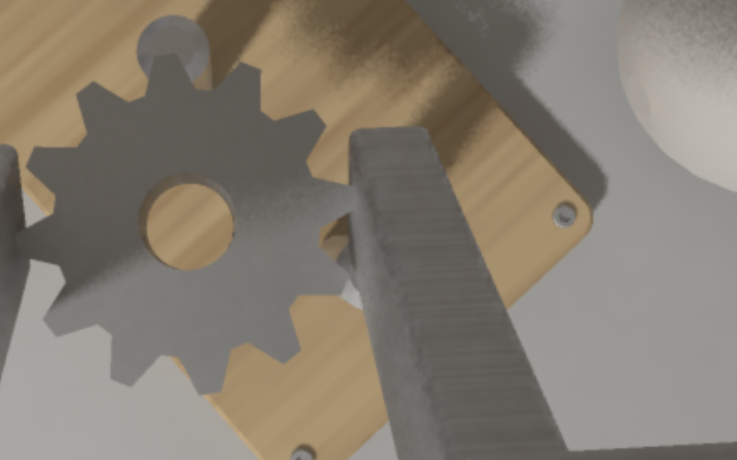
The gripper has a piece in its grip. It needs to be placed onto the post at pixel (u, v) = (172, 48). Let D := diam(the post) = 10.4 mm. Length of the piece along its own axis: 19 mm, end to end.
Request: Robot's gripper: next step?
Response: Move the piece 3 mm to the left and 25 mm toward the top of the picture. Then guide it straight on.
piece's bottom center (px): [189, 226]
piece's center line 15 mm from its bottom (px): [187, 222]
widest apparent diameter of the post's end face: 45 px
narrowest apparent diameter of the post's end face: 44 px
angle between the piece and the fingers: 30 degrees

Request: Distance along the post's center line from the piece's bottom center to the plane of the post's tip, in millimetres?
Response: Unclear from nearly end-on: roughly 5 to 23 mm. A look from the side would help.
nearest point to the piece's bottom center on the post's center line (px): [169, 40]
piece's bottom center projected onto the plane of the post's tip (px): [191, 226]
